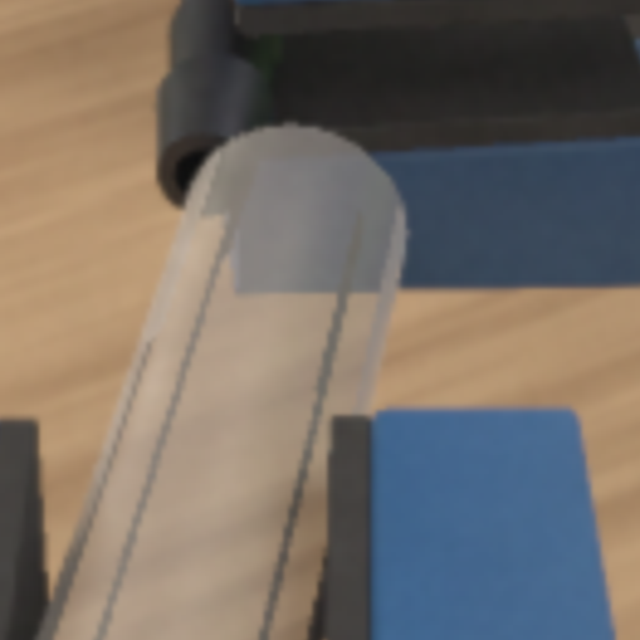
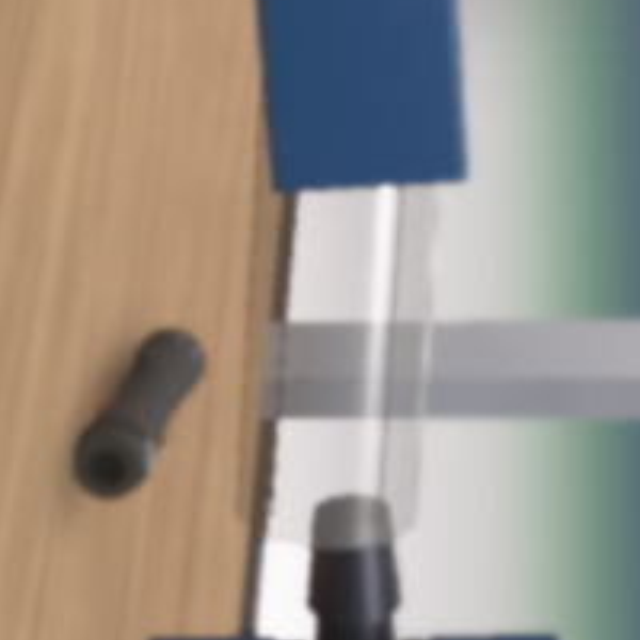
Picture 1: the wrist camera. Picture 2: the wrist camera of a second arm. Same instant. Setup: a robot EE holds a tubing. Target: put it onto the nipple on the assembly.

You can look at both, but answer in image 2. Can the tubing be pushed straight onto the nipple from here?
No. Swing the tubing's tail end 5.3° left and 4.2° towards the camera, pivoting on its leading end. Move the tubing 2 mm right and 5 mm away from the camera. Then push it straight on.
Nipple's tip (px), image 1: (205, 175)
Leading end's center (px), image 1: (296, 223)
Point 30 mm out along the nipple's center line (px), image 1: (150, 538)
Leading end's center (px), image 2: (325, 515)
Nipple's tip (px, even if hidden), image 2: (351, 510)
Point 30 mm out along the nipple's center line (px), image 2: (338, 98)
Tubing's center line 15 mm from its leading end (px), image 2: (339, 301)
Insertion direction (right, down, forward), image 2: [0.02, 0.97, 0.26]
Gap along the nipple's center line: 2 mm
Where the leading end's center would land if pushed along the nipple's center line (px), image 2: (326, 546)
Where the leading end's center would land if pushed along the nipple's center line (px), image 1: (299, 199)
